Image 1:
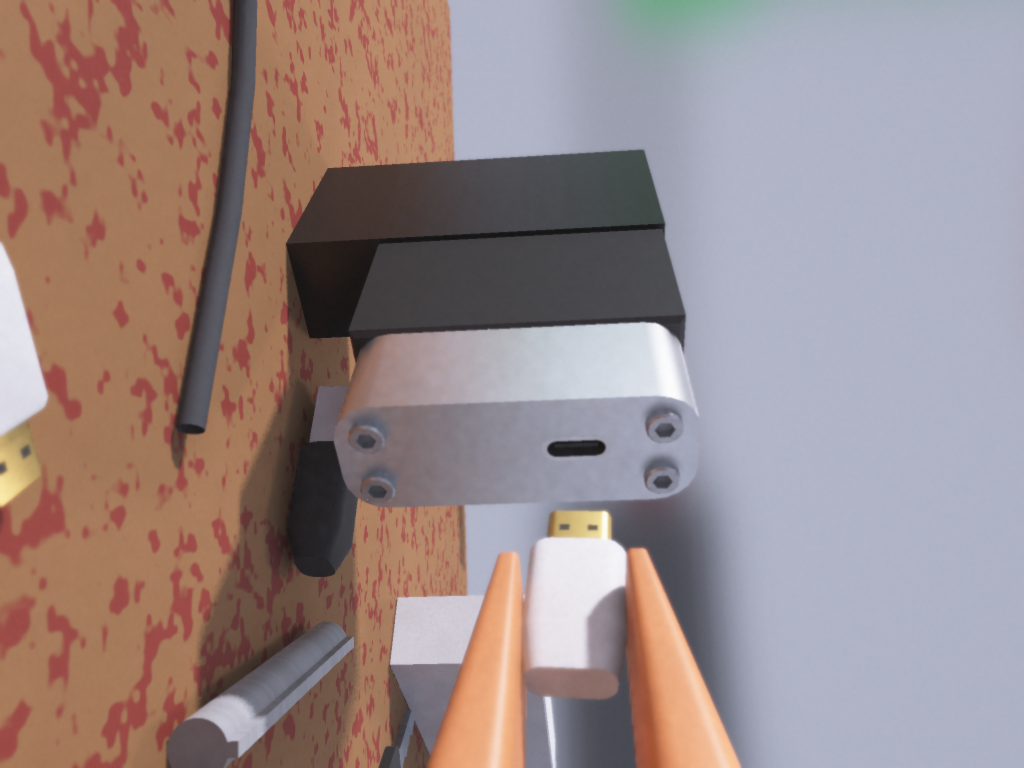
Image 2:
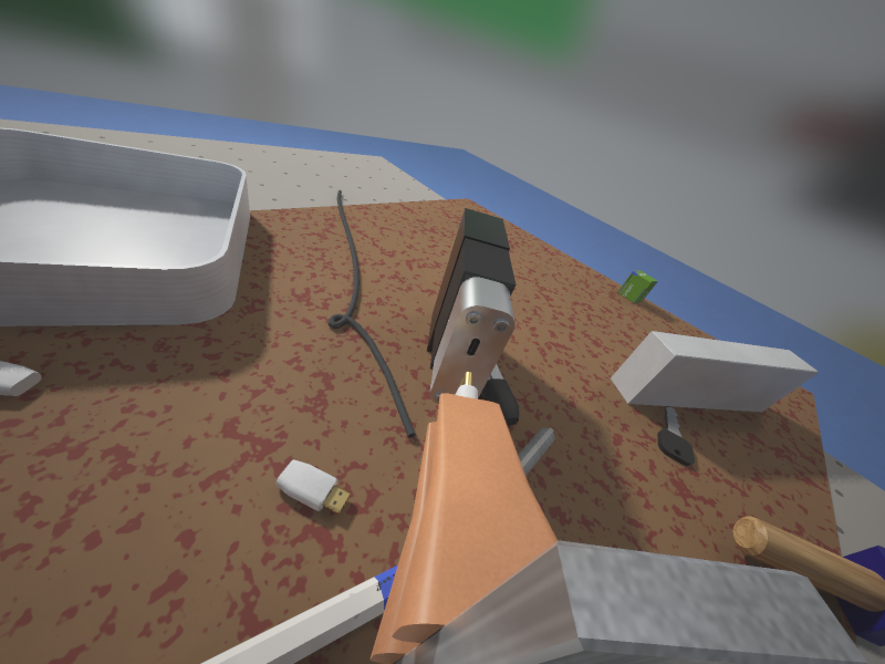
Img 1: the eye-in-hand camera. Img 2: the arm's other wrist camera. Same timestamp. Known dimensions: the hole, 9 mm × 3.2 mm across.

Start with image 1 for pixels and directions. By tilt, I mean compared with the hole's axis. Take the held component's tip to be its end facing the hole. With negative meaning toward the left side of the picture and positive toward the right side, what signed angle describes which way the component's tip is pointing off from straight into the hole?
+4.2°

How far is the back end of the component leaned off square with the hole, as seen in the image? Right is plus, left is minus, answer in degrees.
-4.2°

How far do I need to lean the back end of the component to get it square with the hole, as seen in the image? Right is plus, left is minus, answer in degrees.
4.2°

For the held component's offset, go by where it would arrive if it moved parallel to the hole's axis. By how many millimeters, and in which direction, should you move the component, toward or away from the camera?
2.7 mm away from the camera

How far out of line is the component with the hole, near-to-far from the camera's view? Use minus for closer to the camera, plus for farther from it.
-2.7 mm

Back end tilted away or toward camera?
toward
